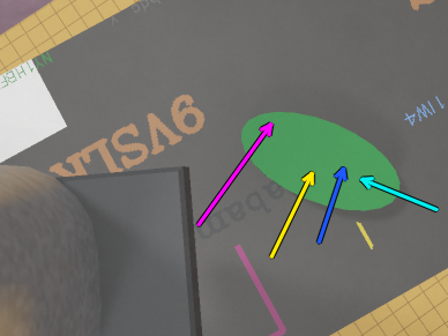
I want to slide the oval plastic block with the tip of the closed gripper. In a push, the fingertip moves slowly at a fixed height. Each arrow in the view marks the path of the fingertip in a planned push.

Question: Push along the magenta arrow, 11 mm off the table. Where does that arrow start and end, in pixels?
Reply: From [198, 224] to [270, 124]

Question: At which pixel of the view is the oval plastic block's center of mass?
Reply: [317, 161]

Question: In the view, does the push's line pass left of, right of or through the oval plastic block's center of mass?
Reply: Left of it

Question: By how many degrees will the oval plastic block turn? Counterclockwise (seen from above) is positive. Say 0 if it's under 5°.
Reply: -32
